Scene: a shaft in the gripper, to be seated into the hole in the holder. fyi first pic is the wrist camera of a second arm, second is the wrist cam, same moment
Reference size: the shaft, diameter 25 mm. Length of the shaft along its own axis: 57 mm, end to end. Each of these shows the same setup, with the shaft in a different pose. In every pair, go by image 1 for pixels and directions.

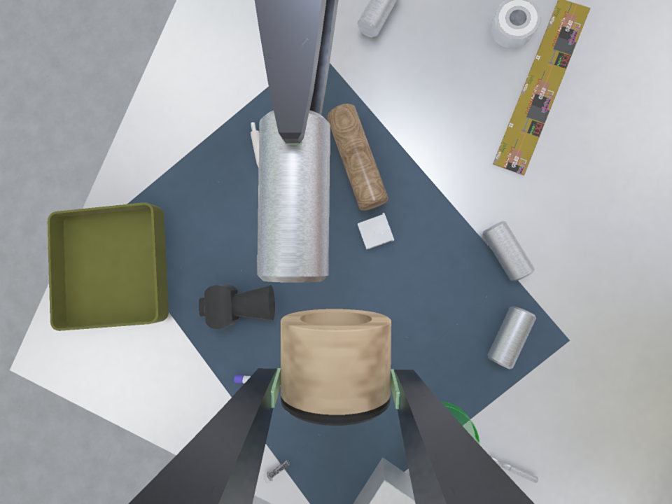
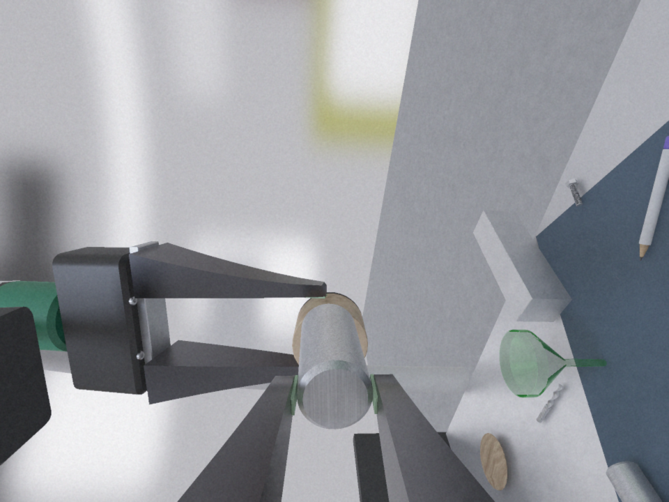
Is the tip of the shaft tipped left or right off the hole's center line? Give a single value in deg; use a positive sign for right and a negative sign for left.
0
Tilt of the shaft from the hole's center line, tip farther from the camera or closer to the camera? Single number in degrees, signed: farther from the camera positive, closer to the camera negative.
-2
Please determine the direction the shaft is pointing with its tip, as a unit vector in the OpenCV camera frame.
[-0.01, 1.00, -0.02]
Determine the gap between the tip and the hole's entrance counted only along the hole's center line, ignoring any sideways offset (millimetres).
13.3 mm

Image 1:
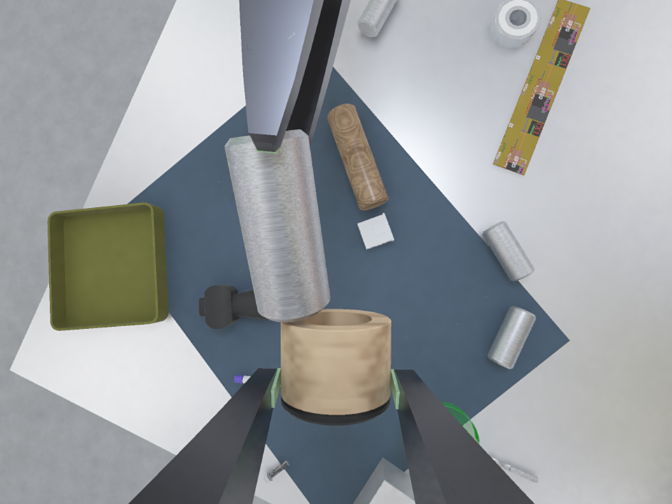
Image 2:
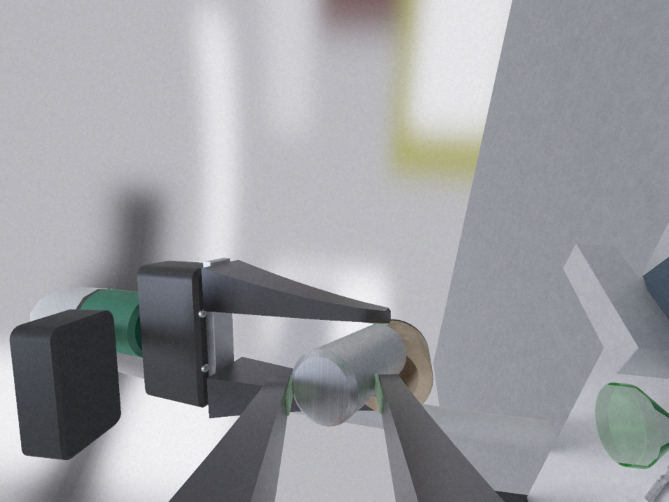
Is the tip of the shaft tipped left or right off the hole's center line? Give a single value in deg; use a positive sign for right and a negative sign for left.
8
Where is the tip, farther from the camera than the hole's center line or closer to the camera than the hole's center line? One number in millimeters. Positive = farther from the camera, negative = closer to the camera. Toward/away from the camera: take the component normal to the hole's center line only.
-3.7
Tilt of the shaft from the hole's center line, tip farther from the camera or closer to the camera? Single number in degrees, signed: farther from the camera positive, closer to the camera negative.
16
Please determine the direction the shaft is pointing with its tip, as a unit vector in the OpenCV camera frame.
[0.12, 0.95, 0.30]
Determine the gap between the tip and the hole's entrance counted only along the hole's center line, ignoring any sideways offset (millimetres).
4.5 mm

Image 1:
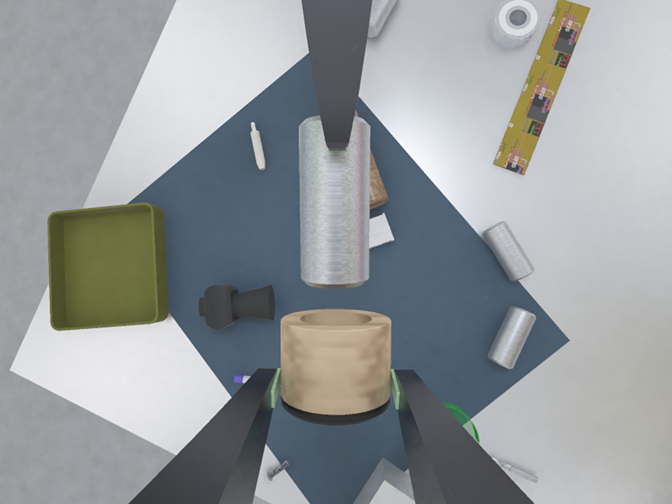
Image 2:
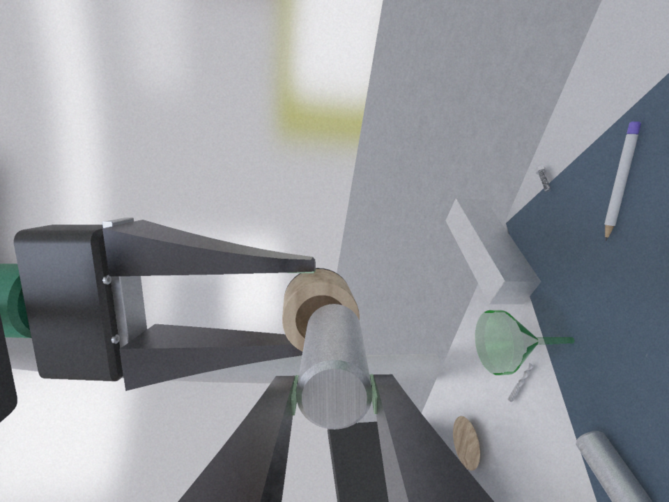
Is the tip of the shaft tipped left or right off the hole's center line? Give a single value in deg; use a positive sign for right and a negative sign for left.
1
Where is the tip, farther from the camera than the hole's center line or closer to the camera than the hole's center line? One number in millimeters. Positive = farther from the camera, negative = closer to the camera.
5.1
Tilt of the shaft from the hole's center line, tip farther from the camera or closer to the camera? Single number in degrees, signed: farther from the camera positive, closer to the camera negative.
6
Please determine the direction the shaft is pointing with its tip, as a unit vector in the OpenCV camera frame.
[0.00, 0.99, 0.12]
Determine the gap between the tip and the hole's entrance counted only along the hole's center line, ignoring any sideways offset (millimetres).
12.1 mm
